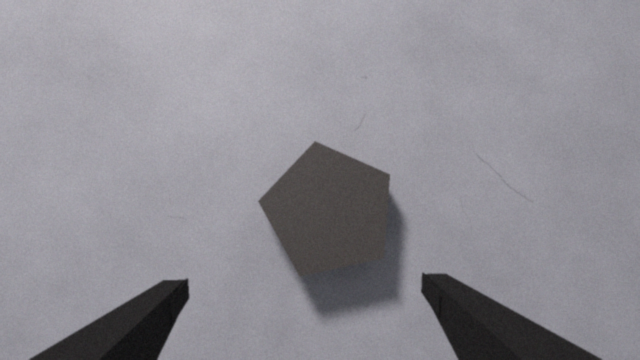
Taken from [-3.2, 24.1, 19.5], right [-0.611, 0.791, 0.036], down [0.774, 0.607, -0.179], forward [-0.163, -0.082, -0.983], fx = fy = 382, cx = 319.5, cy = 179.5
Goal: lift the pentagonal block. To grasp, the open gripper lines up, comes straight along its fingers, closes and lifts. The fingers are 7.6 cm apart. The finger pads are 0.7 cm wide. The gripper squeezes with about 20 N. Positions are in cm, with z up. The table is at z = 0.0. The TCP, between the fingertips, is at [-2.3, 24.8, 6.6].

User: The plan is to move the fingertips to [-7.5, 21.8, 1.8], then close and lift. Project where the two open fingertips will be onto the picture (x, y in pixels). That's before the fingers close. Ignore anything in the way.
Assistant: [243, 146] and [402, 144]

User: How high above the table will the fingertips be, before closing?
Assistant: 1.8 cm

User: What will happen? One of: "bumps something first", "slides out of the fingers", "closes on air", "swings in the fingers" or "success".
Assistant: closes on air
